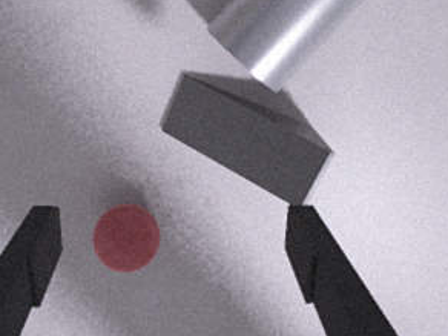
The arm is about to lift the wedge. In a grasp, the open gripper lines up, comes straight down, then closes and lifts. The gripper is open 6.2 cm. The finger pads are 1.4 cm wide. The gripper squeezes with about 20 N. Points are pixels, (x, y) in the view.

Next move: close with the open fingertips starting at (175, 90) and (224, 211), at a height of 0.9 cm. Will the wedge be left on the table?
Yes.
